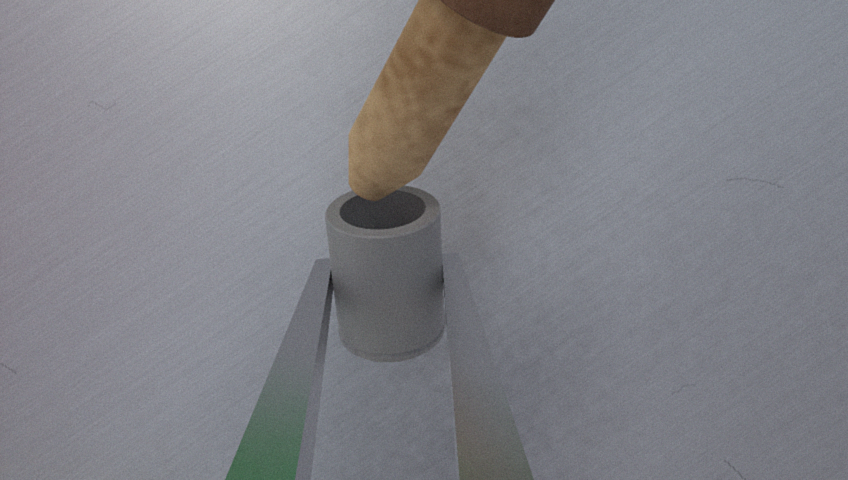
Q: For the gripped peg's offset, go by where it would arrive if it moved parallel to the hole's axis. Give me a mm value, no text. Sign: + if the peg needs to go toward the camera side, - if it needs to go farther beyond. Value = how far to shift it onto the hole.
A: 7.4
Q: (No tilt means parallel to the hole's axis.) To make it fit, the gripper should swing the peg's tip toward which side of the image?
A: Right
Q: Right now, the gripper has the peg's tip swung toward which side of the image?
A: Left
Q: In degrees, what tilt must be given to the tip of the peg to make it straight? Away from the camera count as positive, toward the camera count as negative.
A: -14°
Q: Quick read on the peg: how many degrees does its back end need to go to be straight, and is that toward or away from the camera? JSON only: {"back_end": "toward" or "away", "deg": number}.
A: {"back_end": "away", "deg": 14}
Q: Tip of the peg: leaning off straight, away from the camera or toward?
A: Away
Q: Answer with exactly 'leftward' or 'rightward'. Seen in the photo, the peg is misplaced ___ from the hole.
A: leftward
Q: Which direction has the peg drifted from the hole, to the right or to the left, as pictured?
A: It has drifted to the left.
